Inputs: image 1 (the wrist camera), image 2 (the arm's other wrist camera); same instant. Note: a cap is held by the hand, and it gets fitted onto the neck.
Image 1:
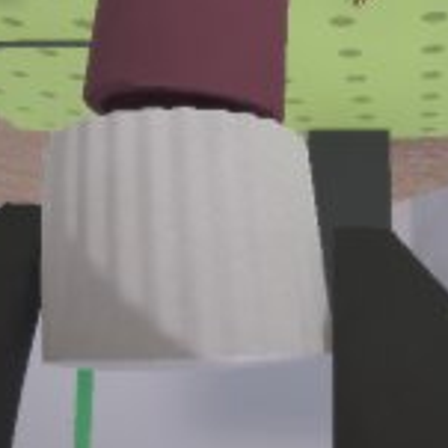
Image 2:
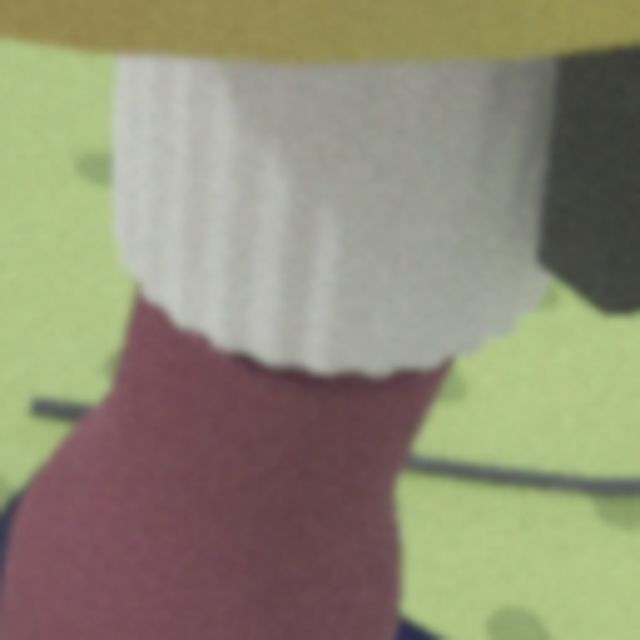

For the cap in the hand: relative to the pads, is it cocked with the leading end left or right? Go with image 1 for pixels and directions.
Left
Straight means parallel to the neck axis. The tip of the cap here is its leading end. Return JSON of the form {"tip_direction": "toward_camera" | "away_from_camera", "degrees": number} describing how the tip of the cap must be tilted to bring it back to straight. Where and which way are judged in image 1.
{"tip_direction": "toward_camera", "degrees": 7.9}
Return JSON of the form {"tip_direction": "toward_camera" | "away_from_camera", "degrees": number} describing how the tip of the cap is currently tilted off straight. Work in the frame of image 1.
{"tip_direction": "away_from_camera", "degrees": 7.9}
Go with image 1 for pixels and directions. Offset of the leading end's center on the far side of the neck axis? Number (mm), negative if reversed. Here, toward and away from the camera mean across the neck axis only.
0.2
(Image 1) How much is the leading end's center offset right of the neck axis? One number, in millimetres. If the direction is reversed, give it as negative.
-0.4
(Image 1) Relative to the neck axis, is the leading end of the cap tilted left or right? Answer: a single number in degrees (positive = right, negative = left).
-6.5
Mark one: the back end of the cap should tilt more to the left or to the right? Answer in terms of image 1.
left
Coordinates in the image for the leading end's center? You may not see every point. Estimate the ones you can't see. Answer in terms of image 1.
(175, 157)
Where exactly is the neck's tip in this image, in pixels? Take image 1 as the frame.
(182, 115)
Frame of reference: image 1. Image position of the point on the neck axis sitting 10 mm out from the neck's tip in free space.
(176, 197)
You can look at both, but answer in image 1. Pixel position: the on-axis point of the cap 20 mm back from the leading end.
(186, 324)
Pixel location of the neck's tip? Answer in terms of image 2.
(311, 273)
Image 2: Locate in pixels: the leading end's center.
(336, 223)
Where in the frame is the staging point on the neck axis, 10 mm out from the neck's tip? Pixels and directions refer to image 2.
(350, 168)
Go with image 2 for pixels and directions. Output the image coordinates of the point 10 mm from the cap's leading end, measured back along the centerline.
(352, 108)
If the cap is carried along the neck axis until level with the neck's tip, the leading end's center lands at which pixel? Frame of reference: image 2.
(316, 277)
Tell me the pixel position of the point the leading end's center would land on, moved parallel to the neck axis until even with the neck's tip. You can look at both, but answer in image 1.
(179, 115)
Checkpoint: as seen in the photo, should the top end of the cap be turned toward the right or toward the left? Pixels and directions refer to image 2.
right
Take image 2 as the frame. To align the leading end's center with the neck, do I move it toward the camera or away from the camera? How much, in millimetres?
Away, 0.1 mm
